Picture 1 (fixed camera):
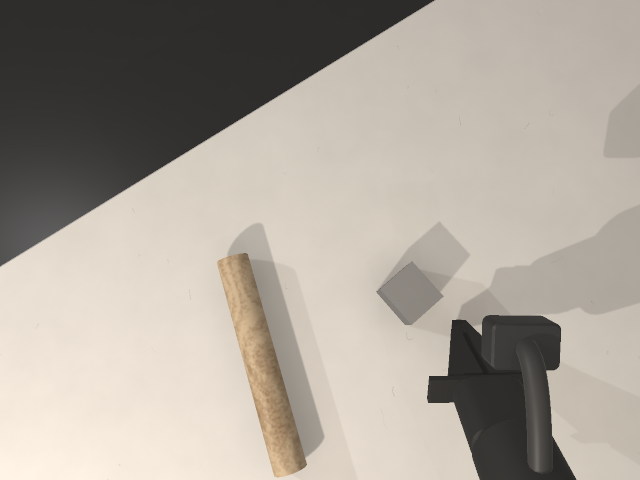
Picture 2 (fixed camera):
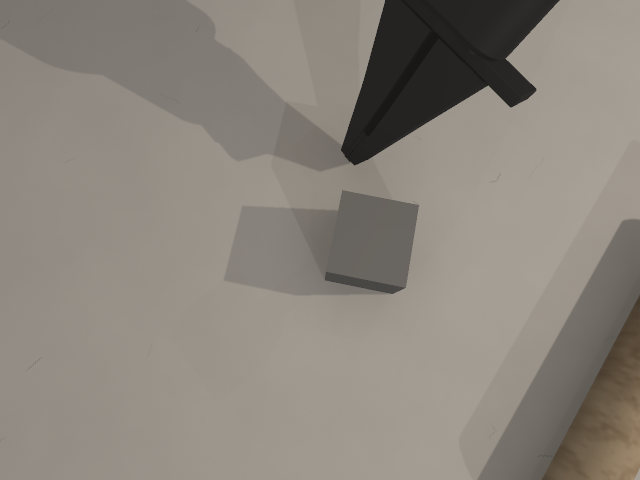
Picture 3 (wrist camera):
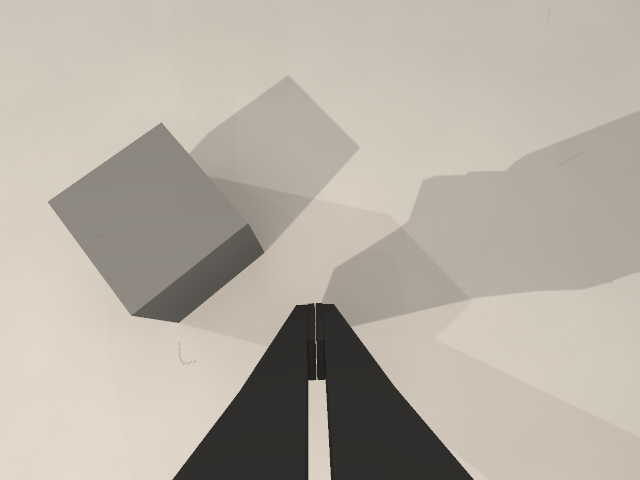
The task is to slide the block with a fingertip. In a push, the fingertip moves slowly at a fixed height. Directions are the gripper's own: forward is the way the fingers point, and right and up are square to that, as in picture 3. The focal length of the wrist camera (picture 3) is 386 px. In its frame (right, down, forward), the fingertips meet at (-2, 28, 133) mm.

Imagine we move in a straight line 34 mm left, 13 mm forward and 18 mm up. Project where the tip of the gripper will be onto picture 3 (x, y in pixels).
(218, 261)

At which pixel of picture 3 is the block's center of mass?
(170, 230)

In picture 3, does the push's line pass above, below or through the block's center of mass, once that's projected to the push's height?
Through it

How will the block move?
It slides along with almost no turn.

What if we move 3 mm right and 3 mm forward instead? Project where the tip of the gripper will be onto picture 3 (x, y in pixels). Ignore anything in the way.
(323, 316)
